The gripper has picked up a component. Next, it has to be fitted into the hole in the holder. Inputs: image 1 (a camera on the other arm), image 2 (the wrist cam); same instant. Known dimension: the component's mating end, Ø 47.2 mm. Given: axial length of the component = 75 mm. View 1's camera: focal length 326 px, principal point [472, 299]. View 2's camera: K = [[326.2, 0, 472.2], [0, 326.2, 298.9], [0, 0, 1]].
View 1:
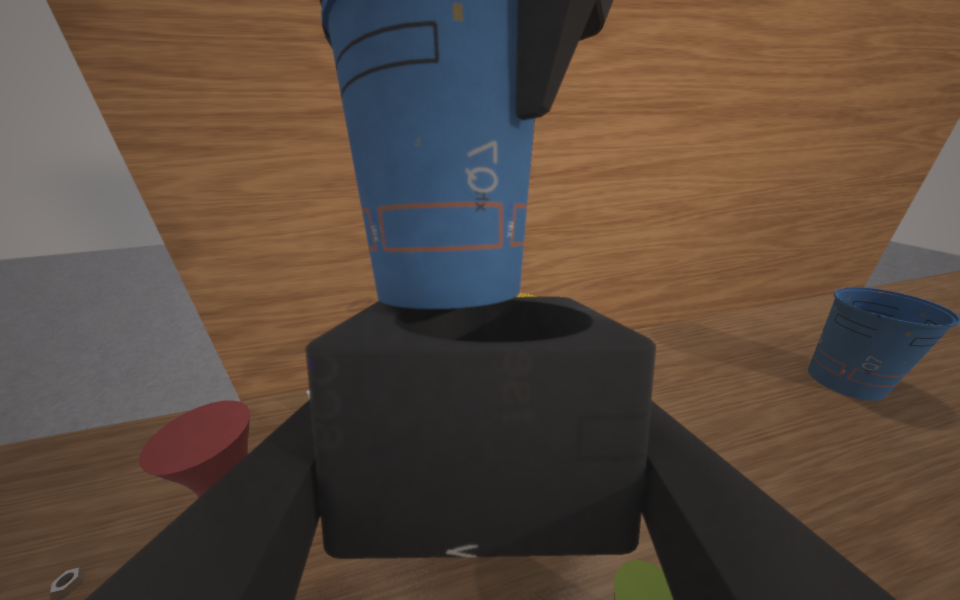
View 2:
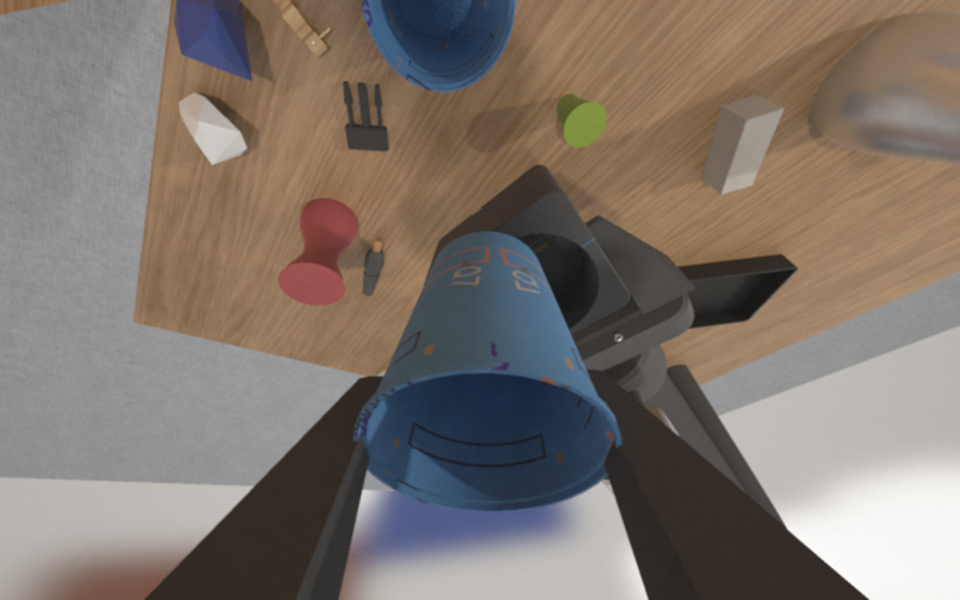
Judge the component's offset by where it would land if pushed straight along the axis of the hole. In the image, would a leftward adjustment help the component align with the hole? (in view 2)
No
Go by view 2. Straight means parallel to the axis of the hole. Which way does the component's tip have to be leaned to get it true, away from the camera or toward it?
Away
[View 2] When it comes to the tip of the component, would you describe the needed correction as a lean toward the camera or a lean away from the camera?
Away
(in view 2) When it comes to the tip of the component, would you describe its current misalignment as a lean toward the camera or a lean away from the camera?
Toward
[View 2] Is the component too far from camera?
No
